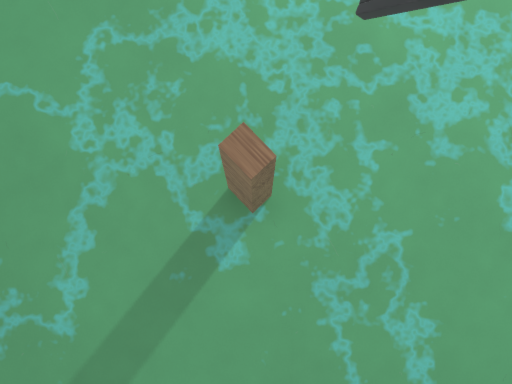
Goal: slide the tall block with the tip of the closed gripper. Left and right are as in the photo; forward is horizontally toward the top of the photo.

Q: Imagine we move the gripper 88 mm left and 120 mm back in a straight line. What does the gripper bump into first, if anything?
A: The tall block
